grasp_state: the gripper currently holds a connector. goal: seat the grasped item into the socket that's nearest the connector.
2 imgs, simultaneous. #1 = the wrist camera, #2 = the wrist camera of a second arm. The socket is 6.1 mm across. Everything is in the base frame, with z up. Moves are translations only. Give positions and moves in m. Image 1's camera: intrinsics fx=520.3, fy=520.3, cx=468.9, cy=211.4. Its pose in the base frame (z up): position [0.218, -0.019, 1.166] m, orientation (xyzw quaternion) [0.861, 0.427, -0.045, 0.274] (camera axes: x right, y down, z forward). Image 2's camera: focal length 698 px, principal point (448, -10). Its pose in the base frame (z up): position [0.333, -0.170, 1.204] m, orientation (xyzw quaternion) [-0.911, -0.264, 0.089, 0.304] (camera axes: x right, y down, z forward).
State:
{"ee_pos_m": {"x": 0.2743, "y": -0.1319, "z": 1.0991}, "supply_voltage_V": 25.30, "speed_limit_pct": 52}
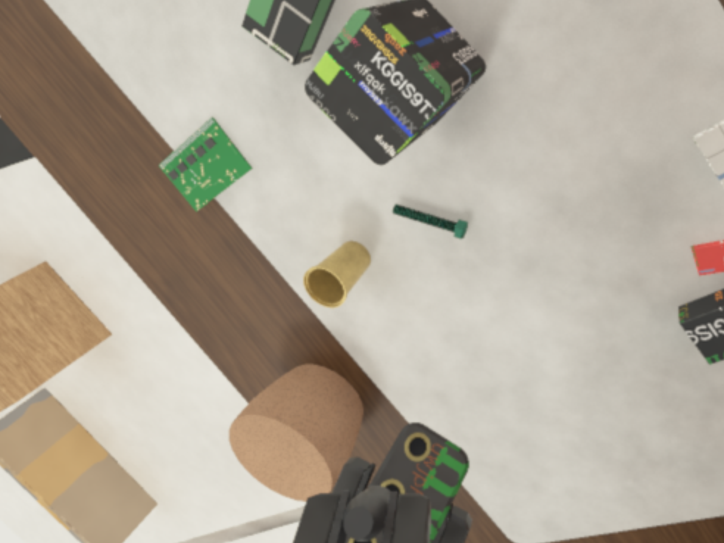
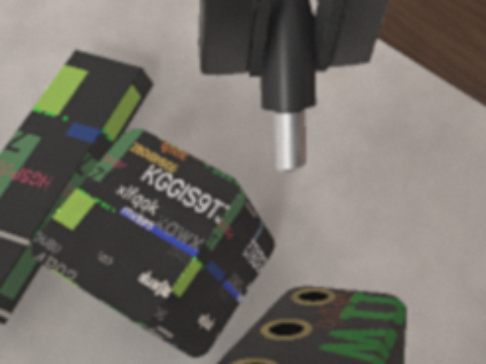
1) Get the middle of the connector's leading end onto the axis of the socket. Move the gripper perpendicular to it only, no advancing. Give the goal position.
{"x": 0.2750, "y": -0.1311, "z": 1.0985}
